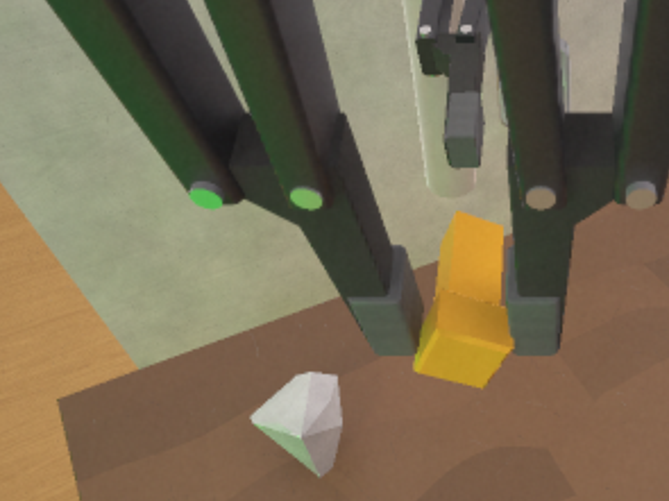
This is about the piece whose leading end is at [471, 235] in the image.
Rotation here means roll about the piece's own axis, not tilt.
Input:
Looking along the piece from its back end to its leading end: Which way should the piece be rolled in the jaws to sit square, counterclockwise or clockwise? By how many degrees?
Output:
Counterclockwise, 25°
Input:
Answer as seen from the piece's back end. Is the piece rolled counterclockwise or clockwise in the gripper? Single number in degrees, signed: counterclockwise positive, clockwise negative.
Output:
-25
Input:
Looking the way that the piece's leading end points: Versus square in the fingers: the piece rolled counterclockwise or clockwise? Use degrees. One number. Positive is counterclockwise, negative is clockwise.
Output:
-25
